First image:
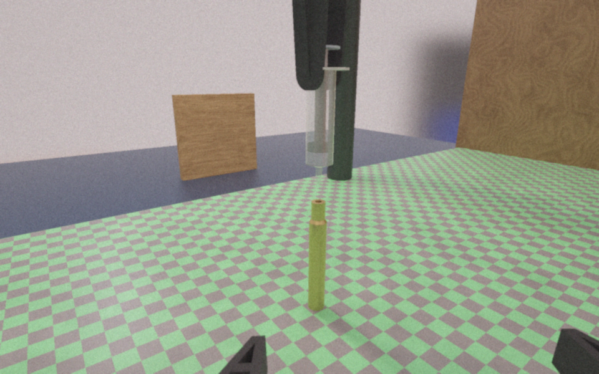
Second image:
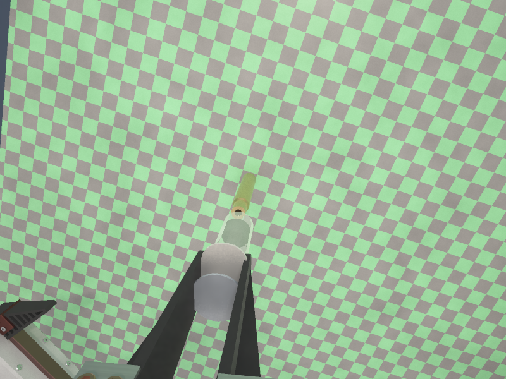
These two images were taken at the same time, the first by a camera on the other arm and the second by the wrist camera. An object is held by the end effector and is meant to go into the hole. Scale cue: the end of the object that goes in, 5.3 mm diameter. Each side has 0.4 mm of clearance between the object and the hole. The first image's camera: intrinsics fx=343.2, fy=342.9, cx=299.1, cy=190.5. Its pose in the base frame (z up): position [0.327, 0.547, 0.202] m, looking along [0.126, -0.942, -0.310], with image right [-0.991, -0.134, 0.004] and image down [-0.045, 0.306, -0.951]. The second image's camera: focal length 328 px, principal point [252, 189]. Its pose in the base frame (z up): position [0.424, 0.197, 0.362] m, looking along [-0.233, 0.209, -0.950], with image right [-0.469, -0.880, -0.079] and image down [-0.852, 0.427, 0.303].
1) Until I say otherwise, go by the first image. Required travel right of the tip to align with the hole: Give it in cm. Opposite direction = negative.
0.0
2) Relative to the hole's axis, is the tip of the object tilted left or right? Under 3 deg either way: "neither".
neither
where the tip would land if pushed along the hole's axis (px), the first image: [318, 199]
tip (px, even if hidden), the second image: [240, 216]
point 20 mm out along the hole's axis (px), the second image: [235, 222]
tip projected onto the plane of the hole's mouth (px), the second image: [242, 210]
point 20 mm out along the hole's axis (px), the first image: [319, 178]
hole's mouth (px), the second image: [238, 212]
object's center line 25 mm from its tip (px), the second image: [237, 229]
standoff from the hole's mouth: 1.5 cm
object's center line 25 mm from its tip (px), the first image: [319, 154]
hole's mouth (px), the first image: [318, 201]
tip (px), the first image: [318, 183]
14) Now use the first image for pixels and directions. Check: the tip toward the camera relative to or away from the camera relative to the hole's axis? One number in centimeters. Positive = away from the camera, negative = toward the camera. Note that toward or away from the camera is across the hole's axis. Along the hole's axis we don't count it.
+0.5
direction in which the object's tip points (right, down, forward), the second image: [0.08, -0.30, 0.95]
